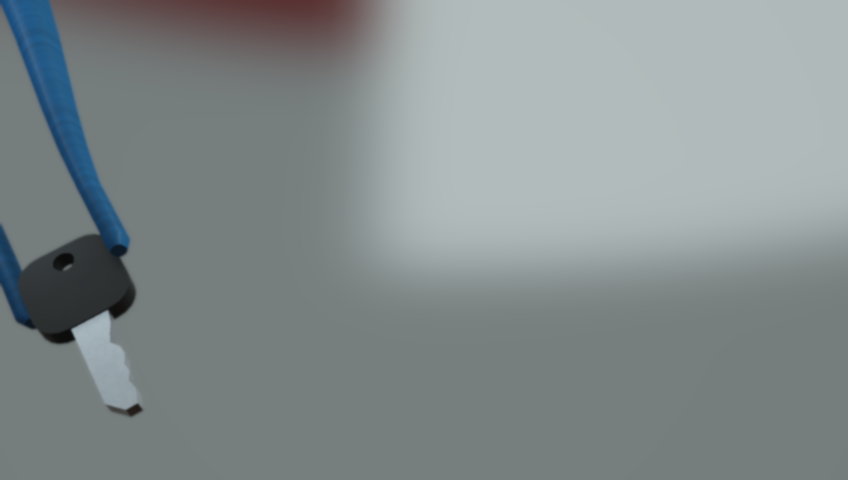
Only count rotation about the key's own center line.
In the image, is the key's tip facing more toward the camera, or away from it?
Toward

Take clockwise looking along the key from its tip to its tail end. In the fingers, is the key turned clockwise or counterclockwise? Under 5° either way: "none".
Clockwise

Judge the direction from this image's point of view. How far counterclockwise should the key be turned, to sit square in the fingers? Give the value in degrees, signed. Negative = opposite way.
19

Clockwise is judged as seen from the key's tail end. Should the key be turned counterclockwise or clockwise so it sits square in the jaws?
Clockwise
